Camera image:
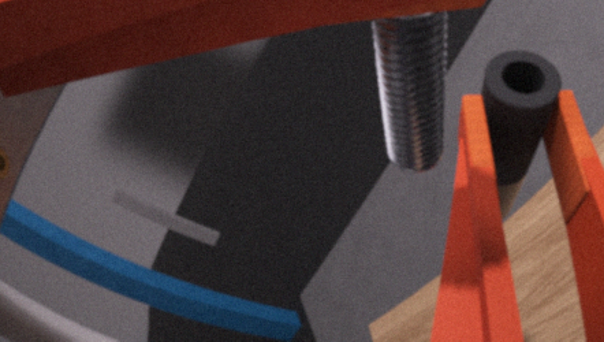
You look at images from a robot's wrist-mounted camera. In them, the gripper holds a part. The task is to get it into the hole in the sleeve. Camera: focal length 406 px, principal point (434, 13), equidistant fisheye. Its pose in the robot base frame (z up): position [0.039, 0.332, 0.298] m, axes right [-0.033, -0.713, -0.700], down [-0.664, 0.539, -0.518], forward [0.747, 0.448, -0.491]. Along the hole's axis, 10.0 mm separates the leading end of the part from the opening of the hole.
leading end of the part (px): (415, 151)
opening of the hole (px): (523, 76)
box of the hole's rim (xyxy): [501, 60, 545, 94]
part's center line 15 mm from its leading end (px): (412, 93)
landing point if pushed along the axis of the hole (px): (416, 177)
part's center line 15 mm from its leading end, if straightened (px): (415, 99)

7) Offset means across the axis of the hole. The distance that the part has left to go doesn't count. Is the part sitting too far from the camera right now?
No

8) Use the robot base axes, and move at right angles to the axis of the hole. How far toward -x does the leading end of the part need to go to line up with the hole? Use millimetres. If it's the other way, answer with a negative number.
-26.4

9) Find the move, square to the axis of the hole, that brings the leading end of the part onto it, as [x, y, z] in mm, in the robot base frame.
[26.4, -17.5, -19.8]

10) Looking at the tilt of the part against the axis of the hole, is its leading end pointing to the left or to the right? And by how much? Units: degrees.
2° right

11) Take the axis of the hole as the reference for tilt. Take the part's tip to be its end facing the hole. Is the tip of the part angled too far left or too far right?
Too far right

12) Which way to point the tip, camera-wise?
Away from the camera.

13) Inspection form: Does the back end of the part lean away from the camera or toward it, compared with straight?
The back end leans 4° away from the camera.

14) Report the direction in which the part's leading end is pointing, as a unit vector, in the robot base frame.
[-0.12, 0.70, -0.70]
